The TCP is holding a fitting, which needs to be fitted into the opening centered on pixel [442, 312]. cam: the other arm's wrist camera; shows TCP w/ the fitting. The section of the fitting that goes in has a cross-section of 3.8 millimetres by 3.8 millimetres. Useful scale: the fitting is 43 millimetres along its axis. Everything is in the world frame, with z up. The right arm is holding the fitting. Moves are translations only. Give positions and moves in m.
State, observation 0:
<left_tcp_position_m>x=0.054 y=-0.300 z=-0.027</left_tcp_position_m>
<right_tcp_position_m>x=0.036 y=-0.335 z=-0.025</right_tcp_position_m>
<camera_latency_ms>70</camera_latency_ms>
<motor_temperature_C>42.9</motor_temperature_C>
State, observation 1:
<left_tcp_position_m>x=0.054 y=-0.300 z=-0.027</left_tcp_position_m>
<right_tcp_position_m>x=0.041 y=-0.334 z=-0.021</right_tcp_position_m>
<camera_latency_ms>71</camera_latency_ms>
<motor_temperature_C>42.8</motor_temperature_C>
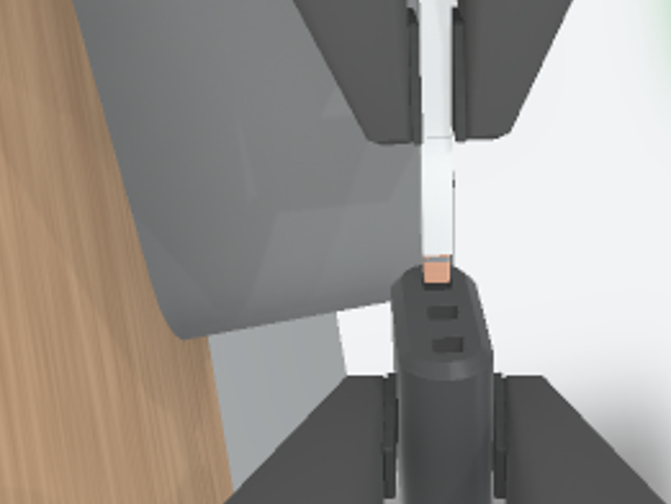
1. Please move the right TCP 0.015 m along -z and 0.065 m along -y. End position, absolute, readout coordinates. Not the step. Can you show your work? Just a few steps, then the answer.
Now at x=0.041 y=-0.334 z=-0.021
Move by x=0.000 y=-0.065 z=-0.015
x: 0.041 + 0.000 = 0.041
y: -0.334 - 0.065 = -0.399
z: -0.021 - 0.015 = -0.036
Answer: x=0.041 y=-0.399 z=-0.036
